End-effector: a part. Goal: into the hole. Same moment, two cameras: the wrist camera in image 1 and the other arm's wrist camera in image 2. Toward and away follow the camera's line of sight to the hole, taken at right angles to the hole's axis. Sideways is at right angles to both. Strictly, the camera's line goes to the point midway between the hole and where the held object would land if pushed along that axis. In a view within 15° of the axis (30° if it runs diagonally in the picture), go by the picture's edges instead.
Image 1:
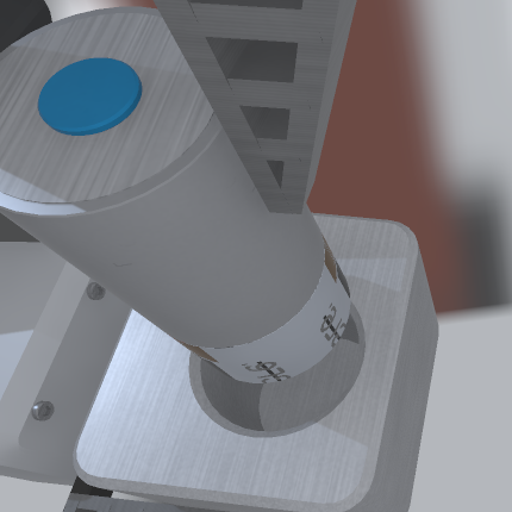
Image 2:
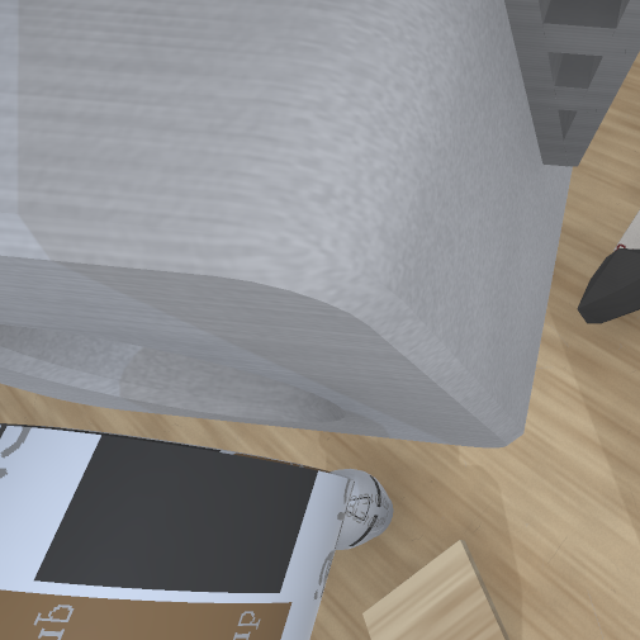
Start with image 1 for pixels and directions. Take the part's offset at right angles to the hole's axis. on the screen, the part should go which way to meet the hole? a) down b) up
a
